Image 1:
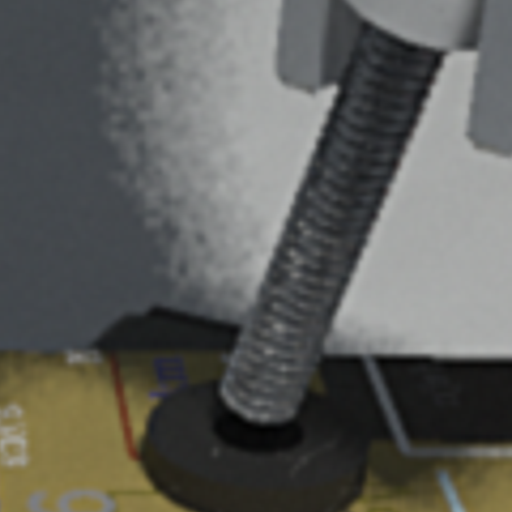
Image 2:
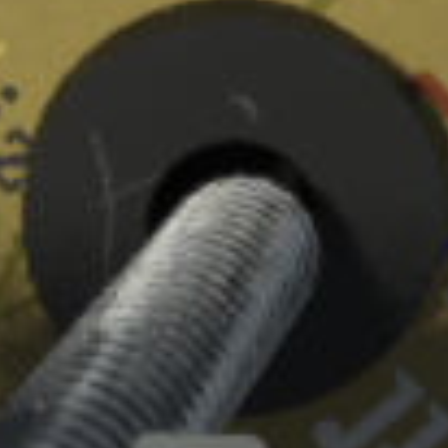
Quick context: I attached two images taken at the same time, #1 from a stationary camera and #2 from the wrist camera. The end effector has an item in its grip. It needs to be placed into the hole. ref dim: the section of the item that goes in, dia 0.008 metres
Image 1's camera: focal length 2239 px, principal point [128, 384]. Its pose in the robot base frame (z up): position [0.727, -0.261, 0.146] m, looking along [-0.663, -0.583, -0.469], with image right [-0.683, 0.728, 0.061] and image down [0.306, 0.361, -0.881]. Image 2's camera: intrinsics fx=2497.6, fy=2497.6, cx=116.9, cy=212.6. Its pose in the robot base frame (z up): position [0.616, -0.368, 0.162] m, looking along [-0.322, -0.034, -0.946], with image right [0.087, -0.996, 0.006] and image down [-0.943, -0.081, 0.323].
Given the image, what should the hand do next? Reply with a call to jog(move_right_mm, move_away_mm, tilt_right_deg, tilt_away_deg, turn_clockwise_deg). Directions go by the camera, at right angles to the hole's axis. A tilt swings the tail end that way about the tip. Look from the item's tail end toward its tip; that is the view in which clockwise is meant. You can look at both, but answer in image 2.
jog(-0.5, -0.3, 16, 4, 0)
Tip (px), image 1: [258, 397]
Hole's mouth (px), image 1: [258, 431]
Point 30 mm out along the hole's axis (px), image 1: [287, 146]
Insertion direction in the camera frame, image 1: [-0.06, 0.88, 0.47]
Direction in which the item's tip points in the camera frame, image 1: [-0.27, 0.74, 0.62]
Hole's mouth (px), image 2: [233, 223]
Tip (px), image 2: [246, 249]
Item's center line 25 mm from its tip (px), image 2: [108, 430]
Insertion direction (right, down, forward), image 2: [-0.01, -0.32, 0.95]
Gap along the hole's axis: 3.5 mm
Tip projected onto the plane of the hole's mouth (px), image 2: [242, 227]
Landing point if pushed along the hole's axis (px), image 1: [255, 428]

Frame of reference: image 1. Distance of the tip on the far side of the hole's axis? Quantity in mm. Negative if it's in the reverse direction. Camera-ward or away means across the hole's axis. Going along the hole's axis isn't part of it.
0.4
